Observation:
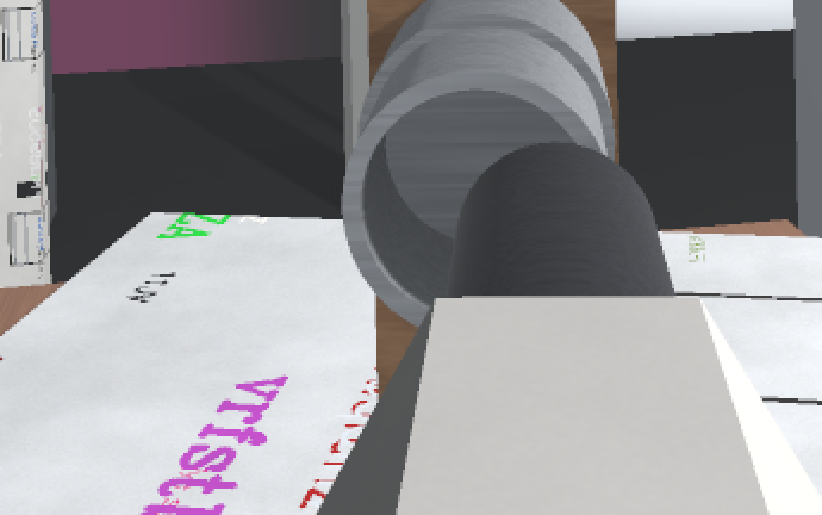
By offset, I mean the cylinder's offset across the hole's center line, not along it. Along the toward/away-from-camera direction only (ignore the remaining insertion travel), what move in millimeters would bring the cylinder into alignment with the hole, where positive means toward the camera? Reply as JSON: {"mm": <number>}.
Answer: {"mm": 3.8}

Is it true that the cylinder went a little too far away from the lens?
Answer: Yes

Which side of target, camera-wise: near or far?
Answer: Far.

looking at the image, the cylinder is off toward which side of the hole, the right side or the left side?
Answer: the right side

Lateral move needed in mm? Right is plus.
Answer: -11.0 mm

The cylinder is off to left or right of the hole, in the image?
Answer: Right
